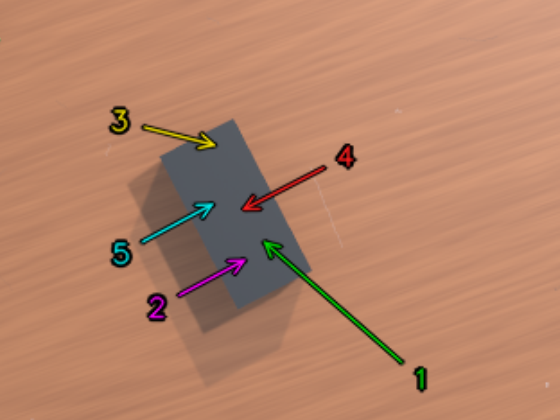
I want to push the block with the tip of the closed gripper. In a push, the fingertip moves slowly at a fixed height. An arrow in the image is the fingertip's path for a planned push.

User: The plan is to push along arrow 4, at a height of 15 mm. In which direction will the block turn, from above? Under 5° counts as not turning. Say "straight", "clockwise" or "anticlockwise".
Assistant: straight

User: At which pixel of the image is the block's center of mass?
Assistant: [235, 213]

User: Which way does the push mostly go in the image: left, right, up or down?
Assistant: left
